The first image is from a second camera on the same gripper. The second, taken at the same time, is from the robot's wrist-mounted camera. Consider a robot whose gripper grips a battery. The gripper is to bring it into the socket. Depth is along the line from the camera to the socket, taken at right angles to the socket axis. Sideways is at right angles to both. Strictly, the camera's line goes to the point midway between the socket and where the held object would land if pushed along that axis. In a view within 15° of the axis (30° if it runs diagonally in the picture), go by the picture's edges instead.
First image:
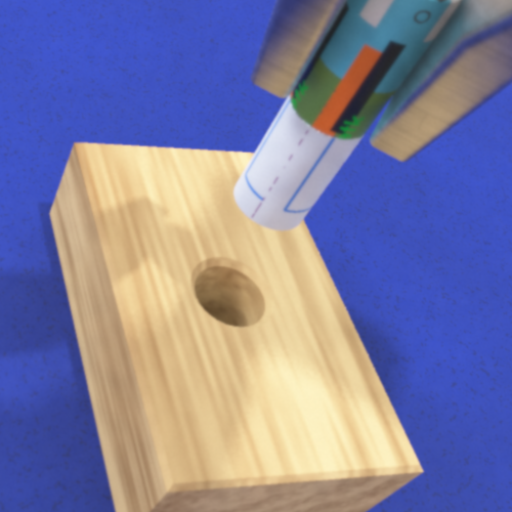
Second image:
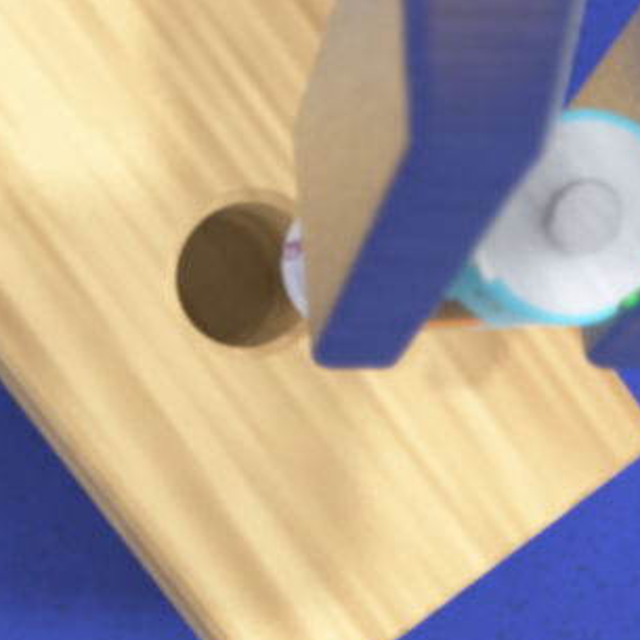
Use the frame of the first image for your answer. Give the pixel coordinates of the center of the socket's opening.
(232, 291)
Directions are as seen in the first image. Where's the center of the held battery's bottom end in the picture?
(267, 203)
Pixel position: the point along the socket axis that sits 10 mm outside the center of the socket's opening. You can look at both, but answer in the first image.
(252, 263)
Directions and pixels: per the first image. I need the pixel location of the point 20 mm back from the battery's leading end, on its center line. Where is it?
(318, 126)
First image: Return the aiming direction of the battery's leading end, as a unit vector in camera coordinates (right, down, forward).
[-0.23, 0.61, 0.76]
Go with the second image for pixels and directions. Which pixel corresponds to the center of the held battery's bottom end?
(353, 260)
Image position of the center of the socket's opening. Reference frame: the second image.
(249, 274)
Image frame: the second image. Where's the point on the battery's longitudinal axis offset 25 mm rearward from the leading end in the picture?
(445, 243)
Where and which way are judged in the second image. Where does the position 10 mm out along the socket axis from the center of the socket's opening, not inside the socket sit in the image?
(271, 270)
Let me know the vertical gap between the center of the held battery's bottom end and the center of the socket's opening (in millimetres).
25.6
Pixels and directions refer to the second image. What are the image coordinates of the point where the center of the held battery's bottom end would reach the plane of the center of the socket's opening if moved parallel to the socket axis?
(284, 273)
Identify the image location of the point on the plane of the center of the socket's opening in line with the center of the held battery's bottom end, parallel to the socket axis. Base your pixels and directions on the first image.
(215, 282)
